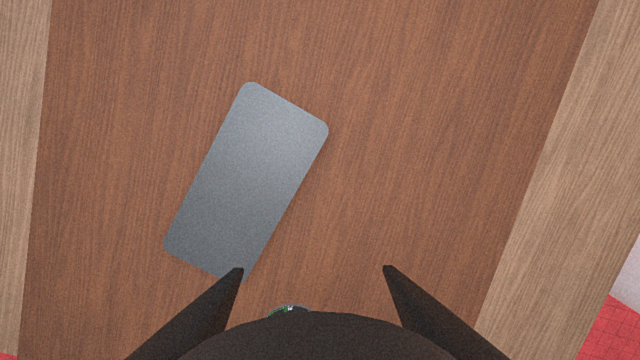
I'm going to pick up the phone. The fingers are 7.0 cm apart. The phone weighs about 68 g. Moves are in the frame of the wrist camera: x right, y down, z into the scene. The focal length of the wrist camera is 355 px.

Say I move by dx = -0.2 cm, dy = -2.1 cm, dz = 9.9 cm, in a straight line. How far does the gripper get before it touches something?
About 8.9 cm

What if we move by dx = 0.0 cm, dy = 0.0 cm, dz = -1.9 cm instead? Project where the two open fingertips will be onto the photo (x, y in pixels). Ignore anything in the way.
[234, 282] and [389, 279]

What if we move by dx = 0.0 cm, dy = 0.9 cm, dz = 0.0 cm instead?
[243, 289] and [382, 286]
